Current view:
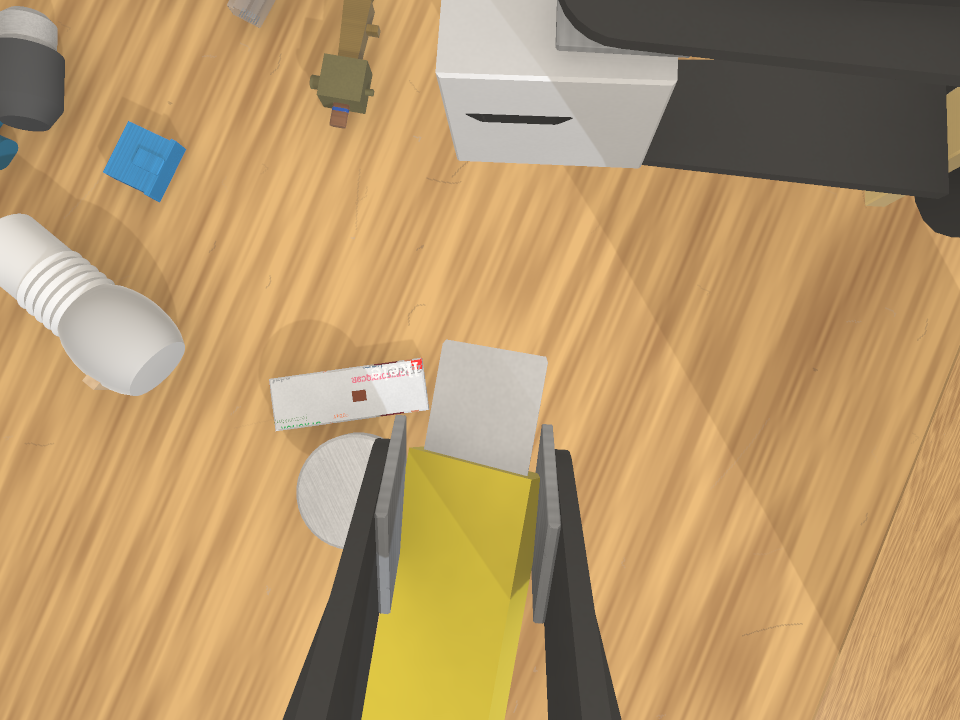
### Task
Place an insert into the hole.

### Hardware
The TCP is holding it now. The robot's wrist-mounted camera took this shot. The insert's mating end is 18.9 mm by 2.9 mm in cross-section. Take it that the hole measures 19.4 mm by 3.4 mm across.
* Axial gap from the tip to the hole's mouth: 43.6 mm
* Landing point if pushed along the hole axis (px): [515, 90]
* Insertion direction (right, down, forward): [0.07, -0.99, 0.10]

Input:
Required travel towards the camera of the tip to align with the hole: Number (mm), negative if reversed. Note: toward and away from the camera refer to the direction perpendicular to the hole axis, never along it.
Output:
-10.8

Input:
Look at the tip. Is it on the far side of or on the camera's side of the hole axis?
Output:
Camera's side

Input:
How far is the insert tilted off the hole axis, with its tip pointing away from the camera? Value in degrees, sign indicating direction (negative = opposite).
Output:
-6

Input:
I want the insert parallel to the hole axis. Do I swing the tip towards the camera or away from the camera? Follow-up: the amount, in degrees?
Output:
6 degrees away
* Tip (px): [497, 348]
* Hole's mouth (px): [518, 119]
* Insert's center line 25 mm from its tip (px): [470, 500]

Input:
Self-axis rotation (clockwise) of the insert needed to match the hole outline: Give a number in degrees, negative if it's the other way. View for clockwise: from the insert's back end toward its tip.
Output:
23
